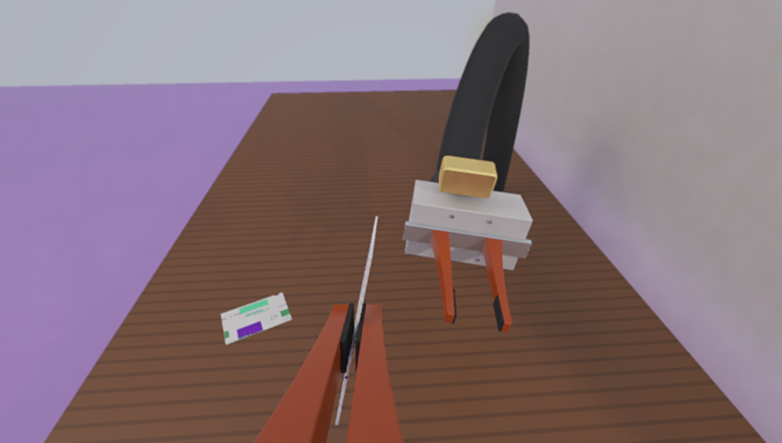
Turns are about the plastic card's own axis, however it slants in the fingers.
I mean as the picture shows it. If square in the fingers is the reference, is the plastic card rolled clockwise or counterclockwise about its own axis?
clockwise
